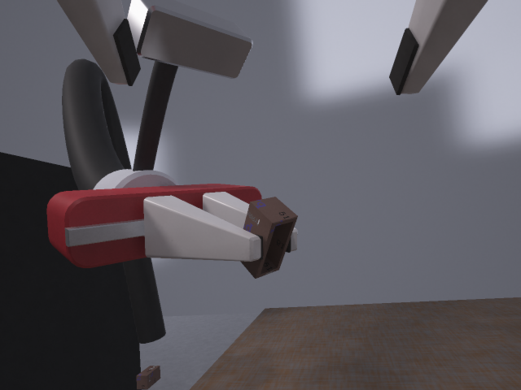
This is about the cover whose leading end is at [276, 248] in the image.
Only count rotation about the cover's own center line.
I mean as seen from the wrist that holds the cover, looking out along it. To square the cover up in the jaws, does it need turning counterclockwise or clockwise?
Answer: counterclockwise

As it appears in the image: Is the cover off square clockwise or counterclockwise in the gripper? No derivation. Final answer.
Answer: counterclockwise

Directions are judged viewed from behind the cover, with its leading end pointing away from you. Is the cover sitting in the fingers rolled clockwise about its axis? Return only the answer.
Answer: yes

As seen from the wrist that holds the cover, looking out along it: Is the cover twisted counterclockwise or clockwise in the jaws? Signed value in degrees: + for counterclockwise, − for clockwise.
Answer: -6
